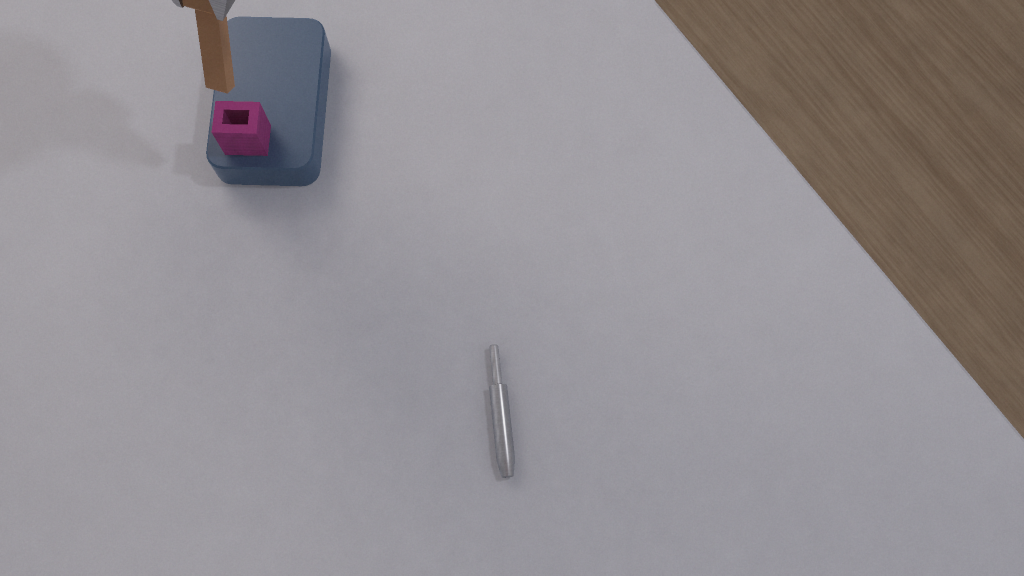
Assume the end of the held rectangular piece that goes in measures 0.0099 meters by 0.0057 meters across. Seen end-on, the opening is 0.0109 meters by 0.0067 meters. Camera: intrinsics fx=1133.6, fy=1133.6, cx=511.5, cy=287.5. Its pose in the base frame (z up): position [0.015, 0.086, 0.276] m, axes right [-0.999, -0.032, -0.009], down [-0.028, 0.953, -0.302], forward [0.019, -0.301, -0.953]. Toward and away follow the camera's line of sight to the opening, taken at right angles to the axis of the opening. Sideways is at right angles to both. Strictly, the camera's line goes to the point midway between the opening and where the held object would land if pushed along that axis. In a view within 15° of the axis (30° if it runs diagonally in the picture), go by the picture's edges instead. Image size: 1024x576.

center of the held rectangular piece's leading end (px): [220, 87]
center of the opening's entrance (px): [235, 117]
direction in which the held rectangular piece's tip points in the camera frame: [-0.07, 0.72, 0.69]
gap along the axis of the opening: 27.4 mm
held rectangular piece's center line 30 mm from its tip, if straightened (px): [199, 49]
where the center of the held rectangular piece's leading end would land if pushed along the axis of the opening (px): [236, 117]
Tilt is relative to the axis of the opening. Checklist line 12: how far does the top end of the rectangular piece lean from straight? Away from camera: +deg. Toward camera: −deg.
24°
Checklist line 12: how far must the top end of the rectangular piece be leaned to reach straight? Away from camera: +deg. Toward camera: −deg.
-24°
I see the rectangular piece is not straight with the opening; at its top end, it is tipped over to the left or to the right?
It is tipped to the right.
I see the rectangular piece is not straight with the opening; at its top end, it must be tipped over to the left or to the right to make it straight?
It must be tipped to the left.
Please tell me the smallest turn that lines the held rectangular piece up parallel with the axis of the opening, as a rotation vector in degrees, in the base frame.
[-29, 4, 0]
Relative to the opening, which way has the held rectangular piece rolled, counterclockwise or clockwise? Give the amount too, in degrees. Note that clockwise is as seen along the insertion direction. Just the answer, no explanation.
clockwise, 19 degrees
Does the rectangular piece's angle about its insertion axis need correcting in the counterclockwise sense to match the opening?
Yes.
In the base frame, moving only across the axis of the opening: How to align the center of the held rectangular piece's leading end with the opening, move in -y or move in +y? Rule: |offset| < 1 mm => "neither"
neither
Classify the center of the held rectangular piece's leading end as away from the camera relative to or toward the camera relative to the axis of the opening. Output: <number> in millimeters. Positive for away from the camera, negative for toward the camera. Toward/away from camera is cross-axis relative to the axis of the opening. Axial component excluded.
-0.6
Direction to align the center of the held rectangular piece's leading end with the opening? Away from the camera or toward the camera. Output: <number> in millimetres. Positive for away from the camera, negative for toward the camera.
0.6
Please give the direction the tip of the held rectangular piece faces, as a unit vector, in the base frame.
[0.06, 0.48, -0.87]
